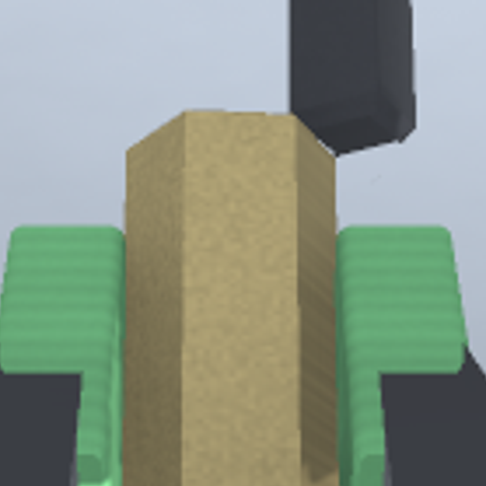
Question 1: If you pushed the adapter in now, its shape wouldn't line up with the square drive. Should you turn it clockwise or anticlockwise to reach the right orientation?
Turn it anticlockwise.
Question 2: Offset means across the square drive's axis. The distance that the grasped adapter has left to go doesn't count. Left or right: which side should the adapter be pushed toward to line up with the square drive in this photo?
right
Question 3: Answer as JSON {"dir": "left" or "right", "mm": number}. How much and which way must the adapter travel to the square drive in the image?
{"dir": "right", "mm": 12}
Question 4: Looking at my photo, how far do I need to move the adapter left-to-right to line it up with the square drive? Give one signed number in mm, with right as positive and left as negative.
+12 mm
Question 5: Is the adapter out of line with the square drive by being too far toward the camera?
No
